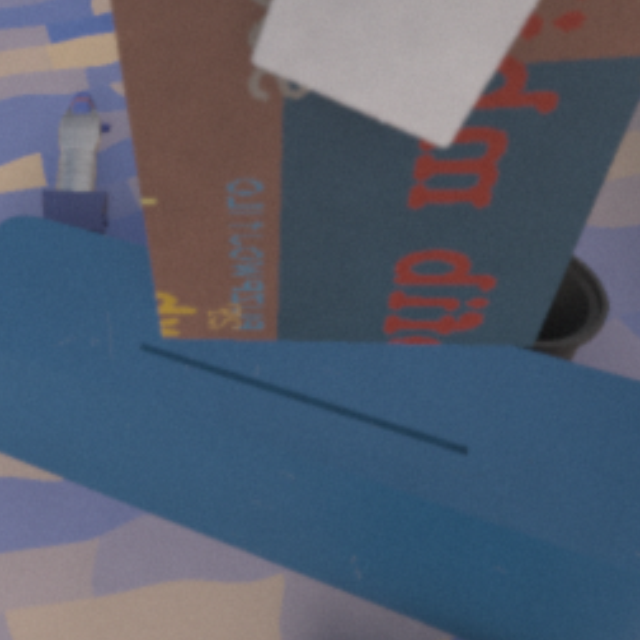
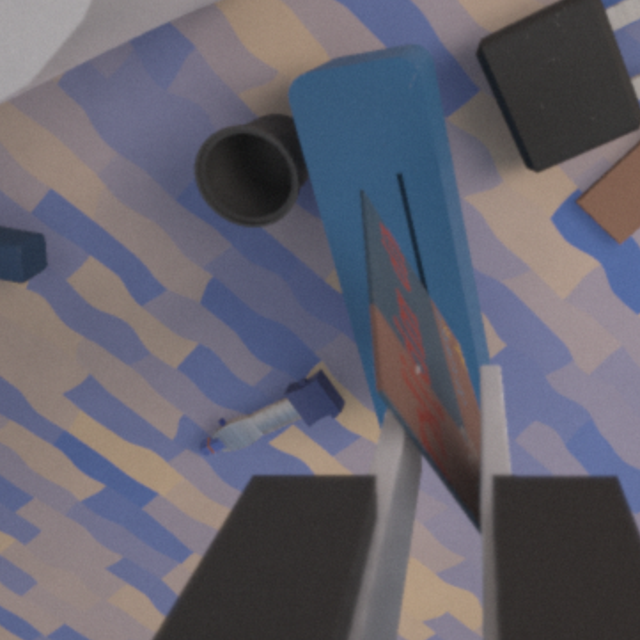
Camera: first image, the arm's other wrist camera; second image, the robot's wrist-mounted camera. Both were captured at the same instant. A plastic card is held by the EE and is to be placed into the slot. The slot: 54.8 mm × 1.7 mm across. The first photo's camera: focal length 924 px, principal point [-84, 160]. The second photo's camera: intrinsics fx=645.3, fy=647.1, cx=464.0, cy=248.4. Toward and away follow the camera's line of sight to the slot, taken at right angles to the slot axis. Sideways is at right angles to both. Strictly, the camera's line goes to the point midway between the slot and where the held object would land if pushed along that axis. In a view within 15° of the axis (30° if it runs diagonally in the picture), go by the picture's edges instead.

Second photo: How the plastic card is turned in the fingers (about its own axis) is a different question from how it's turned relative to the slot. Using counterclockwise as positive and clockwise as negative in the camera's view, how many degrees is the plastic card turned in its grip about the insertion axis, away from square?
+26°
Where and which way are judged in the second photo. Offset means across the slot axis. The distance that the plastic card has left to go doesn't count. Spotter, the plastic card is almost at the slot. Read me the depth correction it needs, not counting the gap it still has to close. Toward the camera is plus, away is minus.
-5 mm
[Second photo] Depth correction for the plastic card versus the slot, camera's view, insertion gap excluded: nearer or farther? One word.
farther
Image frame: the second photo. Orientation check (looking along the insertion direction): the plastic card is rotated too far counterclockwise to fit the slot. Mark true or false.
True
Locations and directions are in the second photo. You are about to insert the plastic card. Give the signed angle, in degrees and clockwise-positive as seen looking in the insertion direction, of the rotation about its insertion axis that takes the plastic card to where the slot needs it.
+17°
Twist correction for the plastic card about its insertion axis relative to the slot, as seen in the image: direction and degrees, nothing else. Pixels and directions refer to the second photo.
clockwise 17°
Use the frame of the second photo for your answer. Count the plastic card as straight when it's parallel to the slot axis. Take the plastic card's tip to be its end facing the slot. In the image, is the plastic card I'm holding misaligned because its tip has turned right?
No
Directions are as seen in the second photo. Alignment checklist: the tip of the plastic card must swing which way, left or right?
right
